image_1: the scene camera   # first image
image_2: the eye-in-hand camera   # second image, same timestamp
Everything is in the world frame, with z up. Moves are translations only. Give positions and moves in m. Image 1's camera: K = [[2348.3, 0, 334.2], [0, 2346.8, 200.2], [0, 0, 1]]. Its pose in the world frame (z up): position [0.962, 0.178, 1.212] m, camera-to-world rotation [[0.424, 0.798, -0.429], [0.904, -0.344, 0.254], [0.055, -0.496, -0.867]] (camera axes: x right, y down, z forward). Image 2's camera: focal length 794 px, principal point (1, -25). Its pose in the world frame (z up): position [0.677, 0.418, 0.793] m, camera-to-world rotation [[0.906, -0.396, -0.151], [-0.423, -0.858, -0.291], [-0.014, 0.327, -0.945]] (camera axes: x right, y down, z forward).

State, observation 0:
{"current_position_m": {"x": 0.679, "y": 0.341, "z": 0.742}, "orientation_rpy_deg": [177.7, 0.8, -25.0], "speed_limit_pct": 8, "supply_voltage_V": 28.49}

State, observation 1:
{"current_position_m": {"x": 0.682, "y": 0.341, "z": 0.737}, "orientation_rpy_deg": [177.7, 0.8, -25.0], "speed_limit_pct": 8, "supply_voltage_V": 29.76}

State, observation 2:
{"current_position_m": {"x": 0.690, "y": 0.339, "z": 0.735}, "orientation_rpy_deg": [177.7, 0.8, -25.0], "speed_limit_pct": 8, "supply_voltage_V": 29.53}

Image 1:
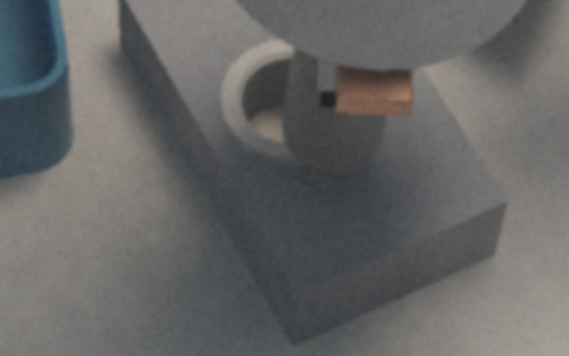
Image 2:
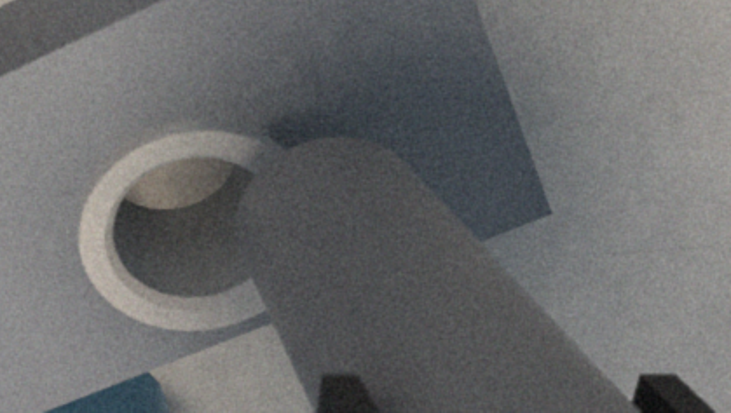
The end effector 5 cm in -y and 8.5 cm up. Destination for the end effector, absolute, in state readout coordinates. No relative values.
{"x": 0.690, "y": 0.289, "z": 0.820}

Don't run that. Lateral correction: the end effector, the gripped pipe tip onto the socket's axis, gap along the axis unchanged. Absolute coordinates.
{"x": 0.672, "y": 0.336, "z": 0.735}
